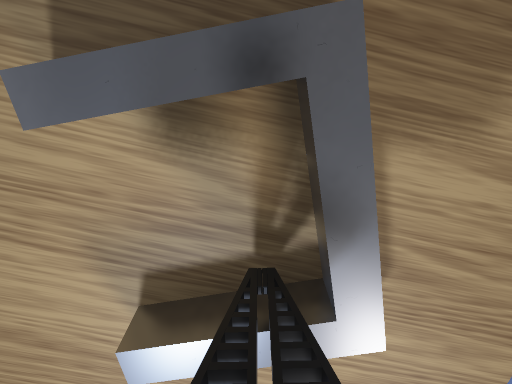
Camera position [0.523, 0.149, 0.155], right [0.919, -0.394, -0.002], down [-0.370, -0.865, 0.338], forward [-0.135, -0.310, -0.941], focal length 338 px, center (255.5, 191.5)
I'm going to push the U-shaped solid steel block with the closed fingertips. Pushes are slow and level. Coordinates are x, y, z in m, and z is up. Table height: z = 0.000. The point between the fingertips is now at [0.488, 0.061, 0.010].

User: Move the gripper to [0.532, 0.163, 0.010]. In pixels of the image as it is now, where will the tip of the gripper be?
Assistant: [261, 24]

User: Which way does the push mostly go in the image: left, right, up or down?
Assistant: up

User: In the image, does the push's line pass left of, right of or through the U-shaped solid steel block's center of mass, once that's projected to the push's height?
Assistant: Through it

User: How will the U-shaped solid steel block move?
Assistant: It slides along with almost no turn.
